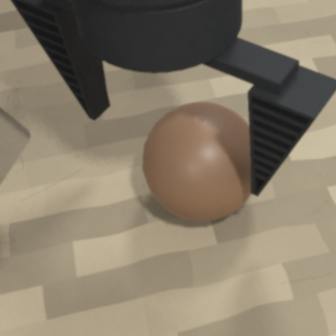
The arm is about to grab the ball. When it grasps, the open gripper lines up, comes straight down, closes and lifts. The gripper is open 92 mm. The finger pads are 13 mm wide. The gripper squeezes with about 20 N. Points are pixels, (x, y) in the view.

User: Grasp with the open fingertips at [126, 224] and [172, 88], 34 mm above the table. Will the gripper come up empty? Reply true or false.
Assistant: true
